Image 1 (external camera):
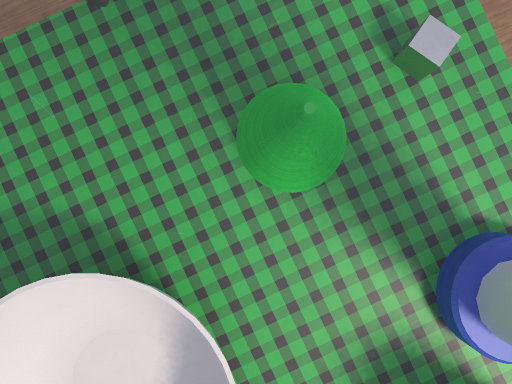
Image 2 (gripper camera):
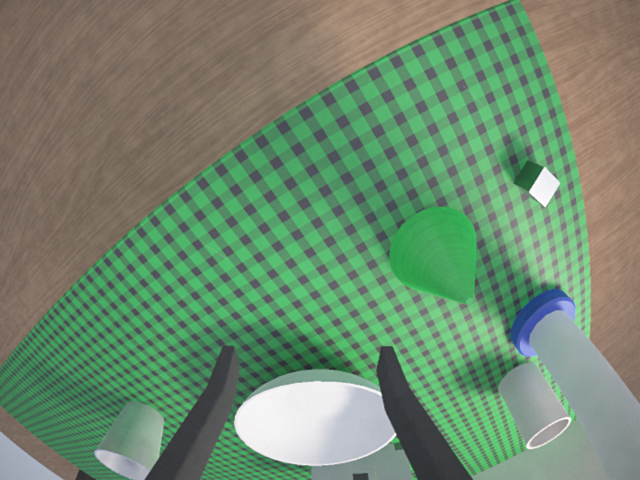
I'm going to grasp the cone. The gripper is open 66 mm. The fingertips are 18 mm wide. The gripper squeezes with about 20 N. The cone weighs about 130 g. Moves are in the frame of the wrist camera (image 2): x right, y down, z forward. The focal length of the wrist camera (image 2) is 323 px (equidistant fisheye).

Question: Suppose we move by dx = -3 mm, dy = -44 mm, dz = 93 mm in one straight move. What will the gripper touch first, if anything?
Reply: Nothing

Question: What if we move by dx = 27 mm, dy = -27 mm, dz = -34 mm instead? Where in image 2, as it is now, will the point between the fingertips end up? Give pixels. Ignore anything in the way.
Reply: (382, 323)

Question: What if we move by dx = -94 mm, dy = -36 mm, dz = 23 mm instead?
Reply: (145, 274)

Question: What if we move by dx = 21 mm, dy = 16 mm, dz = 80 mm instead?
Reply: (341, 341)

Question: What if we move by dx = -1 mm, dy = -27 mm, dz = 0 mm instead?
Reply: (305, 305)
